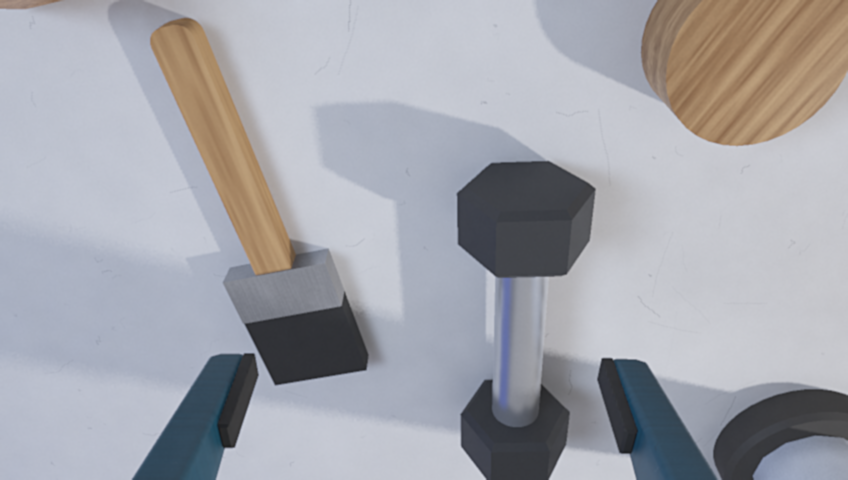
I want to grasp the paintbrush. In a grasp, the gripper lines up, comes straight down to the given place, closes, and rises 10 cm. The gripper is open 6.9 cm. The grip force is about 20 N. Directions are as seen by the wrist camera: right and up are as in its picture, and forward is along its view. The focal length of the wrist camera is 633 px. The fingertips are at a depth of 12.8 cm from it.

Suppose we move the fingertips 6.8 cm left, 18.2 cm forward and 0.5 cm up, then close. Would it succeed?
Yes.
